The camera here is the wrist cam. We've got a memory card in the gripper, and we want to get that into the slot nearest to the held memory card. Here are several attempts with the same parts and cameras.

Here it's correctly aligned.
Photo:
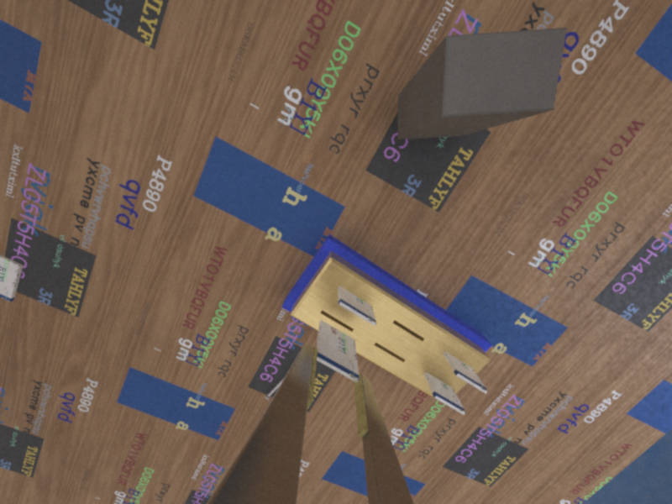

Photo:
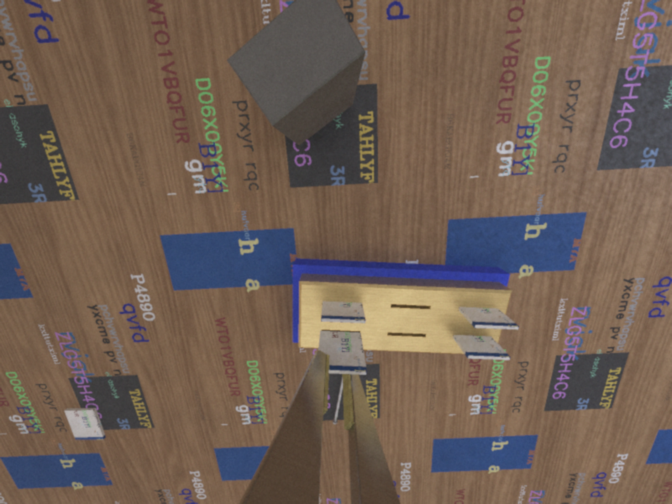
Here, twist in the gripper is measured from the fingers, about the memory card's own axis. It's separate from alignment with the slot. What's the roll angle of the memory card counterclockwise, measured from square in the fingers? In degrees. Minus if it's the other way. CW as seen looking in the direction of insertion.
31.1
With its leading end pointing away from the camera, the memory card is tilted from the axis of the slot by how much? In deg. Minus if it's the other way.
0.0
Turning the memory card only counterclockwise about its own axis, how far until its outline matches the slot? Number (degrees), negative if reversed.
0.2
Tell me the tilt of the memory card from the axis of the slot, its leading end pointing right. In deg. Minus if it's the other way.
0.0
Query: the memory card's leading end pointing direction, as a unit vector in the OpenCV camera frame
[0.00, -0.29, 0.96]
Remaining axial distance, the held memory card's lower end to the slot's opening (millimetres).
8.5 mm

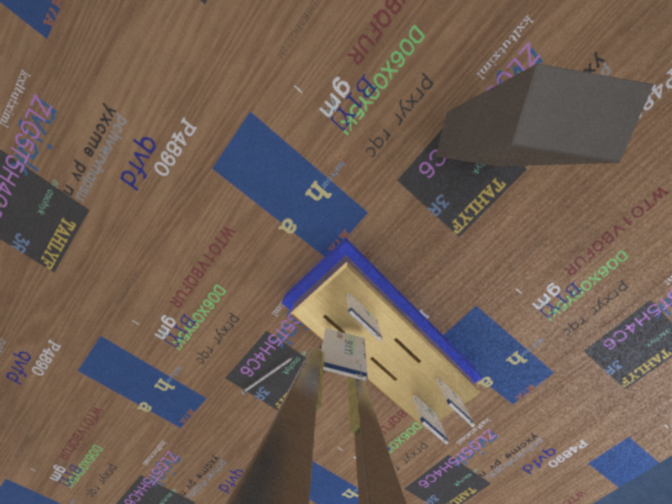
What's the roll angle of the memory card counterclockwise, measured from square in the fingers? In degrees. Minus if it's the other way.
19.6
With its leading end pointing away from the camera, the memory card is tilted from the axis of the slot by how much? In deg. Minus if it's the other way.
0.6
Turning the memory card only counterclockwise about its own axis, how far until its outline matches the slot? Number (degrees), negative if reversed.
-31.2
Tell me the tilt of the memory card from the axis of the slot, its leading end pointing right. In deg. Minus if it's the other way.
3.5
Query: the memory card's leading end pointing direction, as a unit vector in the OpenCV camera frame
[0.06, -0.28, 0.96]
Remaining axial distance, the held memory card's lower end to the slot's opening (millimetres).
3.4 mm

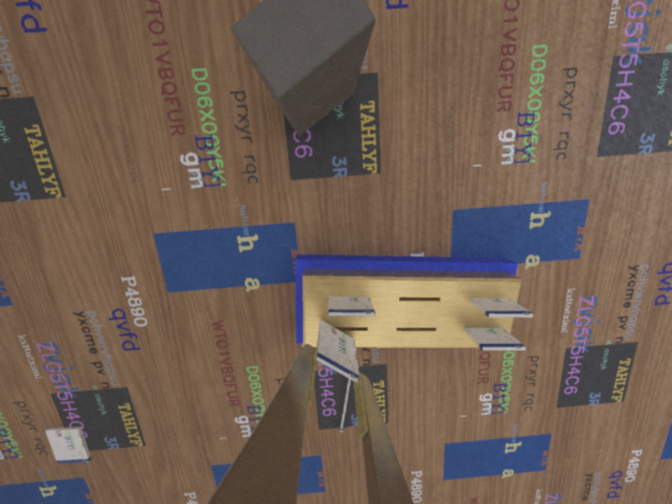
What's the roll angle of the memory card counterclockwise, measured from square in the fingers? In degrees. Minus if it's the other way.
0.0
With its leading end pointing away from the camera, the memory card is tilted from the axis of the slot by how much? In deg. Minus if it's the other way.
-2.5
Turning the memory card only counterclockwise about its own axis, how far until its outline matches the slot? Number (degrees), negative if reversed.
32.4
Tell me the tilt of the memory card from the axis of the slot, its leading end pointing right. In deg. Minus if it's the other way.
2.4
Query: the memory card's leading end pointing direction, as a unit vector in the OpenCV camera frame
[0.00, -0.29, 0.96]
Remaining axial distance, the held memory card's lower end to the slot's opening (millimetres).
1.6 mm

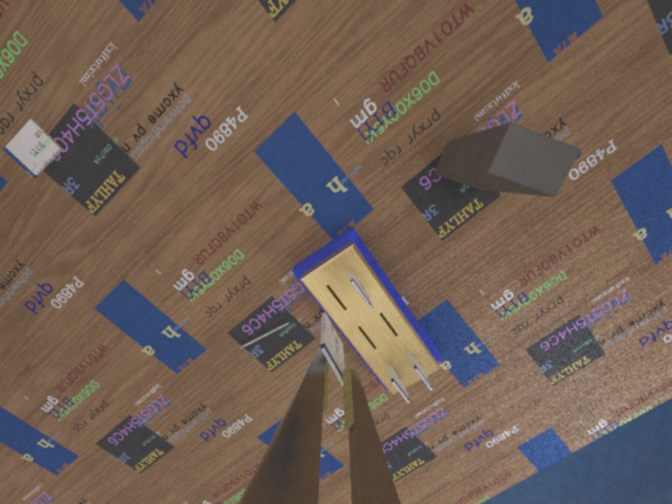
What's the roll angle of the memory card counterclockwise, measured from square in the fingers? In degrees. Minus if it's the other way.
-30.4
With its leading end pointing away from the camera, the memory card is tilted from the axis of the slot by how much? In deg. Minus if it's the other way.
-0.3
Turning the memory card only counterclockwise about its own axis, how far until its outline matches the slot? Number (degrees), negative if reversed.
9.3
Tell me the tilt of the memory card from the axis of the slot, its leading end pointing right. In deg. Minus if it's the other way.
-0.2
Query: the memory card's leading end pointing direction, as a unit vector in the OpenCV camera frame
[-0.02, -0.28, 0.96]
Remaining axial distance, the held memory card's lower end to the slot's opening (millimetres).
40.8 mm

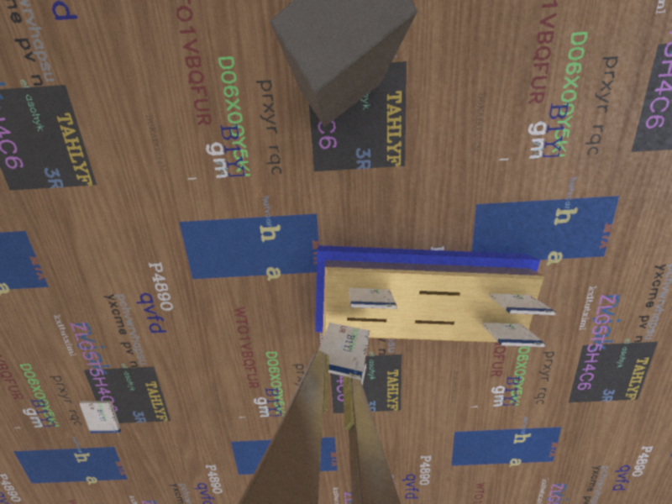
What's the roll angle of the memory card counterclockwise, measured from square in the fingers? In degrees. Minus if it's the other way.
31.7
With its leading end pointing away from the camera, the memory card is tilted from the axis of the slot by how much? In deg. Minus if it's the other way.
-6.9
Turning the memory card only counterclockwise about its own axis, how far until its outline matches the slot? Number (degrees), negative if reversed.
0.7
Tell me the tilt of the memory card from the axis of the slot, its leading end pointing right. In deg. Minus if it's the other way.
14.9
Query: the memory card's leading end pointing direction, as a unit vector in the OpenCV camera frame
[0.24, -0.43, 0.87]
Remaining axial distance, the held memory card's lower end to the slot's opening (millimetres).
8.0 mm

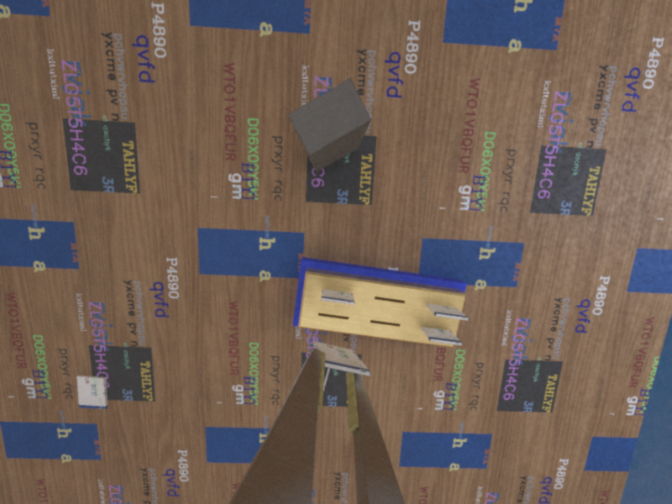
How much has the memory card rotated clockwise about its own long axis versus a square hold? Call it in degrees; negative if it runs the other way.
-15.7
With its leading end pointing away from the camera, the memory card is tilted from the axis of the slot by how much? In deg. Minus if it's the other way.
10.4
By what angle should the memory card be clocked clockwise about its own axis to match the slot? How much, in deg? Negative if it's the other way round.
-9.2
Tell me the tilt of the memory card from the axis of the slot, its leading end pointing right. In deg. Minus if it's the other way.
-12.3
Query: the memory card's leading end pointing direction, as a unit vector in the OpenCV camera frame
[-0.23, 0.02, 0.97]
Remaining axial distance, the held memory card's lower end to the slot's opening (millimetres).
51.5 mm
